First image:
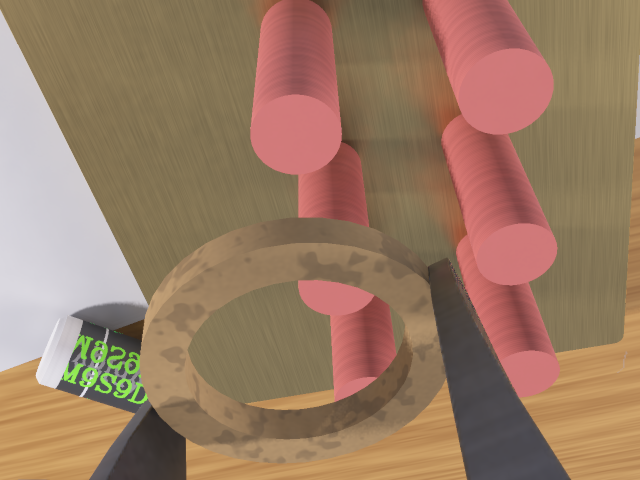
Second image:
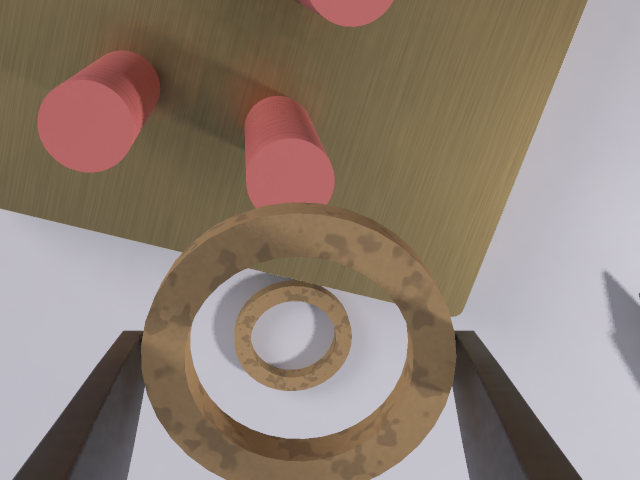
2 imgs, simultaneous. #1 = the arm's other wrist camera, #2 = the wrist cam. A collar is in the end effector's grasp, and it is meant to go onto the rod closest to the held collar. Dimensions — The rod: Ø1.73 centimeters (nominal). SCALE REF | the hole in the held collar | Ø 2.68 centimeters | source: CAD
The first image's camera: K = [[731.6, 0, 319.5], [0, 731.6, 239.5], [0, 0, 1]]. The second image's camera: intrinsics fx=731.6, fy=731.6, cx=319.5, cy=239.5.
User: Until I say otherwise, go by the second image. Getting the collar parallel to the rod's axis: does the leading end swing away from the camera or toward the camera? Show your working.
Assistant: If it were straight, the collar would be seen about 29° from end-on
It's seen about 27° from end-on
Its rear end leans 29 - 27 = 2° toward the camera, so its leading end points away from the camera
=> toward
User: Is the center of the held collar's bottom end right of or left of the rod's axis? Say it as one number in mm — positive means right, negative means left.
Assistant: -3.5
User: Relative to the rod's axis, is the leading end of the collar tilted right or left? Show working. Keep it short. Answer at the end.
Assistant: Leading end at (299, 345)
10 mm back along its center line: (299, 386)
If it were straight, that would be at (306, 389)
The difference has a component of 6.5 px left
At about 9.07 px/mm, that's 6.5 / 9.07 = 0.7 mm
Its rear end leans asin(0.7 / 10) = 4° that way, so its leading end points right
=> right
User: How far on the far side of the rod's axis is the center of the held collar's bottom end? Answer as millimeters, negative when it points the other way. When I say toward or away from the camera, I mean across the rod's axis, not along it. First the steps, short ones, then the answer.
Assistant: The second image: leading end at (299, 345), rod at (290, 181)
The first image: leading end at (297, 338), rod at (296, 136)
Let g be the gap along the axis, d the offset away from the second image's camera, and s the offset to the right in the second image
s ≈ -3.5 mm
In the second image it looks 19.8 mm out along the axis: 0.28 g + 0.96 d + 0.04 s = 19.8
In the first image it looks 24.5 mm out along the axis: 0.5 g - 0.66 d + 0.56 s = 24.5
Solving: g = 58.0 mm, d = 3.9 mm
=> +3.9
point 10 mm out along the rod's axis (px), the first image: (296, 164)
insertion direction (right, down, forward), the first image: [-0.02, -0.62, 0.79]
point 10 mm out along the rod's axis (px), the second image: (294, 196)
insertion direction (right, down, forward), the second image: [-0.10, -0.35, 0.93]
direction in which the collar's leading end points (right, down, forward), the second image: [-0.03, -0.32, 0.95]
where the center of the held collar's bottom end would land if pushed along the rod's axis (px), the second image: (276, 203)
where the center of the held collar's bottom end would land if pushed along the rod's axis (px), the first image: (297, 111)
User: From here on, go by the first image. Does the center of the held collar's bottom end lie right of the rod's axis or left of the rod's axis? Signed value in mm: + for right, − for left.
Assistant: +0.2
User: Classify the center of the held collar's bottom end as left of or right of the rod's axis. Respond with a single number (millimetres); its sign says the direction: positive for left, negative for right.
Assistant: -0.2
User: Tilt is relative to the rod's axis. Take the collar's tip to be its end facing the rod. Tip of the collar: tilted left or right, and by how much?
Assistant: Left by 5°
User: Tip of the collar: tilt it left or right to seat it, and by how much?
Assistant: Right by 5°
